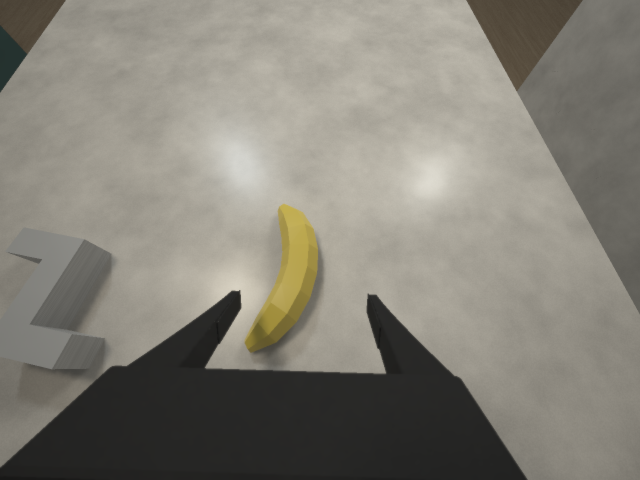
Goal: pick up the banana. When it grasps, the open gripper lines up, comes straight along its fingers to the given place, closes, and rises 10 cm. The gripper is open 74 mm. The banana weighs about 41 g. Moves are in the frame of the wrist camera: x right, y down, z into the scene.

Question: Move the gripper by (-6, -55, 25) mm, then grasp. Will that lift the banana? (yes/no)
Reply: no
